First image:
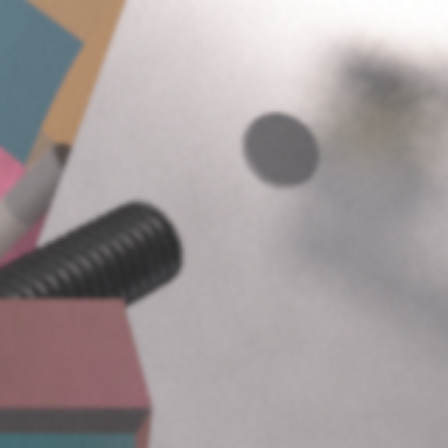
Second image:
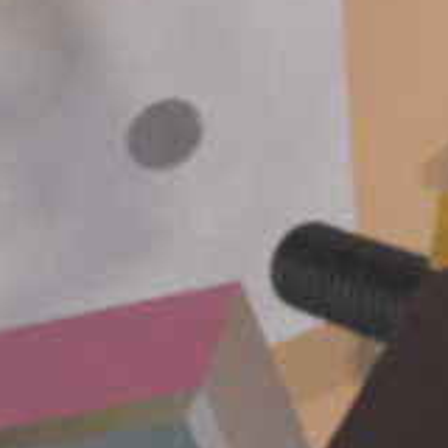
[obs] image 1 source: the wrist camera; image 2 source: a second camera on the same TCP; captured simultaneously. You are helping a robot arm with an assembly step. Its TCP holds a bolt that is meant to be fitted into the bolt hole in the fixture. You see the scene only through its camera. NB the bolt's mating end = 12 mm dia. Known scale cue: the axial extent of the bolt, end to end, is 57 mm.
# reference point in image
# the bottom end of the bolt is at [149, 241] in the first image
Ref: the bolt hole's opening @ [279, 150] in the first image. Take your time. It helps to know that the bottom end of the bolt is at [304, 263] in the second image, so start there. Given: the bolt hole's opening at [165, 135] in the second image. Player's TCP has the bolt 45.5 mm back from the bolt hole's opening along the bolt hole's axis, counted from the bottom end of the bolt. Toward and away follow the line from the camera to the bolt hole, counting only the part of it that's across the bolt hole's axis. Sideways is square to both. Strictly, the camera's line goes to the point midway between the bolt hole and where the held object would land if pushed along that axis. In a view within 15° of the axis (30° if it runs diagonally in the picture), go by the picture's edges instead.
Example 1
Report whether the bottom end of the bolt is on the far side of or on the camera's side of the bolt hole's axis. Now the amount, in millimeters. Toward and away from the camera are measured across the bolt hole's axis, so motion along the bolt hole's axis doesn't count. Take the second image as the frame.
0 mm

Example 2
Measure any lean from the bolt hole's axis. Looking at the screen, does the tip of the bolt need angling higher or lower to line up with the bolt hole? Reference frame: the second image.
Higher

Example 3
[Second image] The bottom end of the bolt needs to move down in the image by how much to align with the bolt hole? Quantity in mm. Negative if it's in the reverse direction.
0
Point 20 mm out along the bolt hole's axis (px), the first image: [227, 186]
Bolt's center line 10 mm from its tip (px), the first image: [97, 269]
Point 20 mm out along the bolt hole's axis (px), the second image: [221, 186]
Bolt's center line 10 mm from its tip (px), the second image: [352, 281]
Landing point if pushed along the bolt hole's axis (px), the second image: [163, 136]
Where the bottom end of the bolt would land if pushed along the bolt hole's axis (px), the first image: [281, 151]
